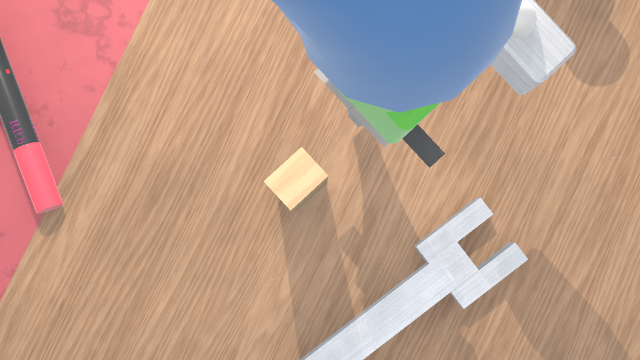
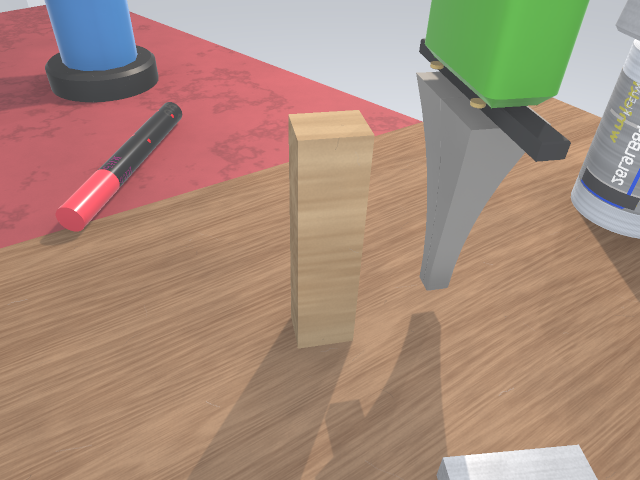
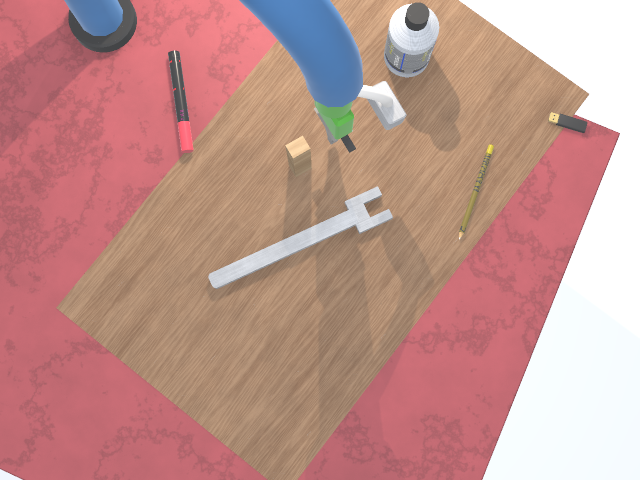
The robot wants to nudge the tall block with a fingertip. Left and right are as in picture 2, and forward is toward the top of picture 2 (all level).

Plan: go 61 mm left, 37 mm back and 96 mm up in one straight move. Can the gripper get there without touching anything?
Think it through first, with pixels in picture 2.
Path of the gripper's tip: (433, 284) to (301, 125)
Height above the table: 12 mm to 108 mm
After 64 mm, a finger hits the tall block at (370, 130).
Answer: No
